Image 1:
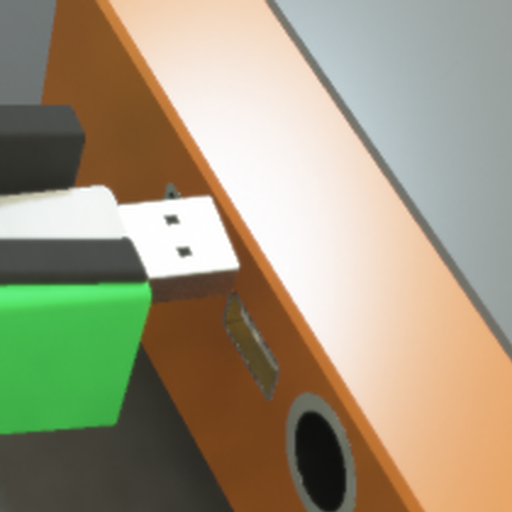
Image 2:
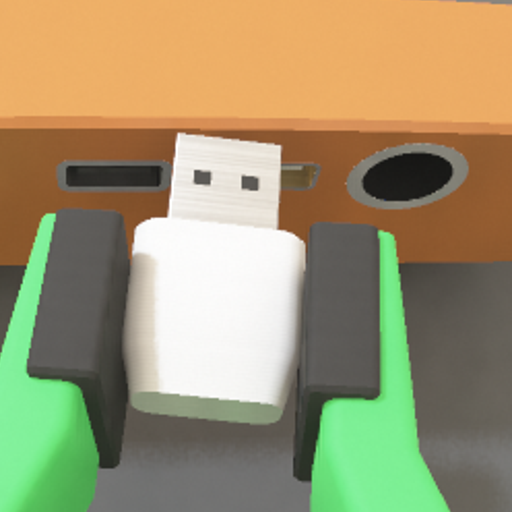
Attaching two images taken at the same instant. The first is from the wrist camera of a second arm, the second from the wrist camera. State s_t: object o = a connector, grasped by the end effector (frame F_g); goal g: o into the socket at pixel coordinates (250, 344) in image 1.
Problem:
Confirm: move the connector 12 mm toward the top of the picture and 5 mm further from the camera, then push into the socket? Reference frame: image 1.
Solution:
No. That move goes the wrong way. Tilt the connector's tail end 6 degrees toward the bottom of the picture and 6 degrees nearer to the camera, pivoting on its tip. Move the connector 12 mm toward the bottom of the picture and 5 mm further from the camera. Then push it straight in.
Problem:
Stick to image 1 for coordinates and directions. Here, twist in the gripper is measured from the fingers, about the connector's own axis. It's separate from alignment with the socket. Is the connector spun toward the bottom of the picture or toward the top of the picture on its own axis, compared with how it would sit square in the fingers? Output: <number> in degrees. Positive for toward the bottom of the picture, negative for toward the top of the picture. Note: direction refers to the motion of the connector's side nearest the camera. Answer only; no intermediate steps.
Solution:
7
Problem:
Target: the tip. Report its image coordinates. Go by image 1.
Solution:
(222, 245)
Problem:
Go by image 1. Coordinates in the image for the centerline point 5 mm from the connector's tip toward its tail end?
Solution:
(180, 249)
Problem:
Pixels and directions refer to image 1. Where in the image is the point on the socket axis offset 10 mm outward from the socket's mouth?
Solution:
(174, 361)
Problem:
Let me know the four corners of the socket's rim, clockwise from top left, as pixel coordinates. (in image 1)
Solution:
(232, 291), (278, 368), (268, 397), (224, 322)
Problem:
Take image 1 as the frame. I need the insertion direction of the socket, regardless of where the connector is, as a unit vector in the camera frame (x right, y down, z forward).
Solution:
[0.95, -0.23, 0.23]
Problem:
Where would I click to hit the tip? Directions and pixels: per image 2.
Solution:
(227, 148)
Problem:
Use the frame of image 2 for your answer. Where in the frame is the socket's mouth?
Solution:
(264, 176)
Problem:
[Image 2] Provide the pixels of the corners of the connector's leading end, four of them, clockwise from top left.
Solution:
(176, 131), (282, 143), (276, 164), (174, 152)
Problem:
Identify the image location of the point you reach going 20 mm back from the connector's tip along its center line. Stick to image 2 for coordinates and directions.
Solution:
(214, 307)
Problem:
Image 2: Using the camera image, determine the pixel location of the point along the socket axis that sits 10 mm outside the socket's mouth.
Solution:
(271, 246)
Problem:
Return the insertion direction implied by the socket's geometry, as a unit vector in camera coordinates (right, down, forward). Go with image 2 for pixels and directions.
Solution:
[-0.07, -0.87, 0.48]
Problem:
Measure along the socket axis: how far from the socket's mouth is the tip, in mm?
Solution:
3 mm
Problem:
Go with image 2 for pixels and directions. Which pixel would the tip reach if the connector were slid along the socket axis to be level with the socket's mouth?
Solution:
(225, 124)
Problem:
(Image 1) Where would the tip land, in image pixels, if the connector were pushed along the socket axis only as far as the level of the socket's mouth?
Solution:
(247, 239)
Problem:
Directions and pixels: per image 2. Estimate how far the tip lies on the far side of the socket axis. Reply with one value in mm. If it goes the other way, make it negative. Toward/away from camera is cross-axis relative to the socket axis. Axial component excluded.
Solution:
-12
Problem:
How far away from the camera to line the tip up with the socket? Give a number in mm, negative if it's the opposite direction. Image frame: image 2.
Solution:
12
